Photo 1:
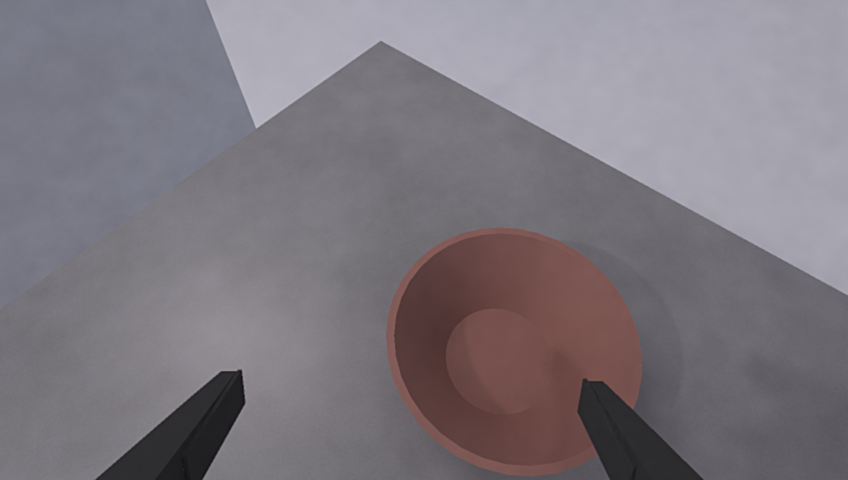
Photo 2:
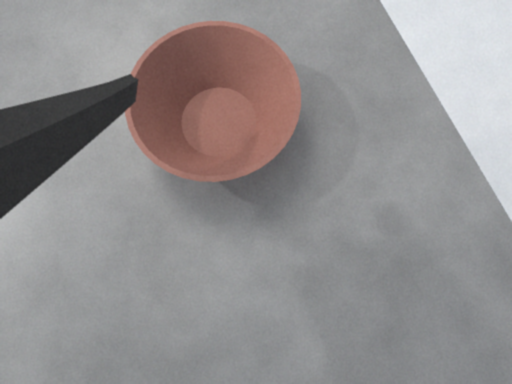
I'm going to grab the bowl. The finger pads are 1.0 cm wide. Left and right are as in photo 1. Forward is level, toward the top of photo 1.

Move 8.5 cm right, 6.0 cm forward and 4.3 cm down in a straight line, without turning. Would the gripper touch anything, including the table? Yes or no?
No
